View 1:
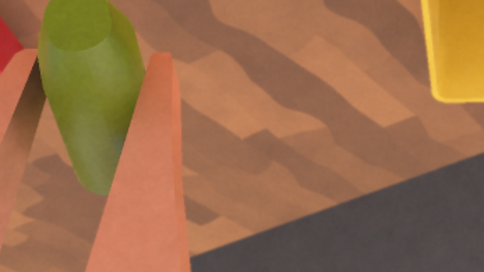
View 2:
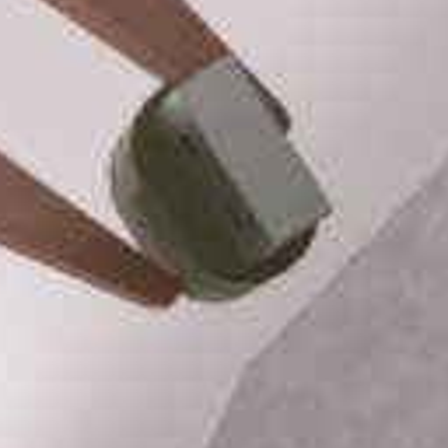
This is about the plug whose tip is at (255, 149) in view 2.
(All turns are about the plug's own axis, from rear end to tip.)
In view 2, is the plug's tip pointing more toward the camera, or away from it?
Toward

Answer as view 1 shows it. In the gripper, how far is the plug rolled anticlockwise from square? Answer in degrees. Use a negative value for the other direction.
+23

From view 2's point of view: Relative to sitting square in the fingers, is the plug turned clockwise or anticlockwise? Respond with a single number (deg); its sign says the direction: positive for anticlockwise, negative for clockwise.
-23
